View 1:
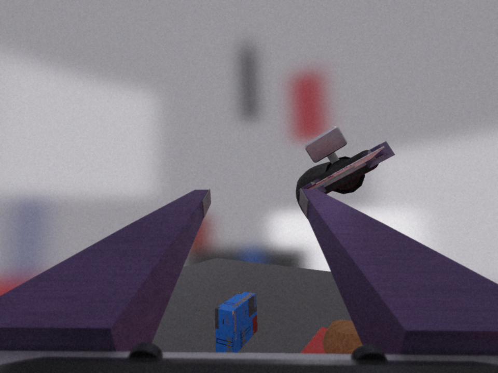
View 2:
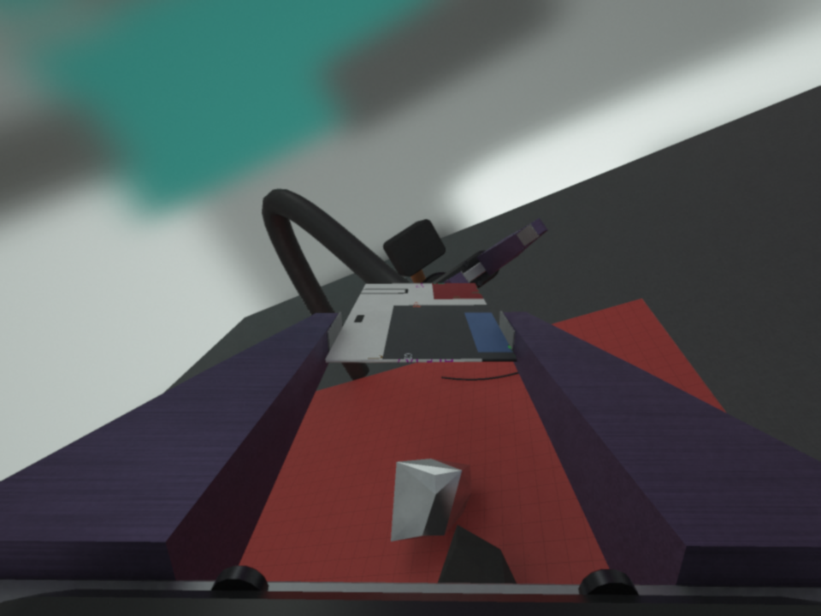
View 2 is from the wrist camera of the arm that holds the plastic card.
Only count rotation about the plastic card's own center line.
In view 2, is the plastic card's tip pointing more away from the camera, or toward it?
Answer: away
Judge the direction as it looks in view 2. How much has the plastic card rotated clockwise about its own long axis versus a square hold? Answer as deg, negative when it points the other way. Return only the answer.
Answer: 0
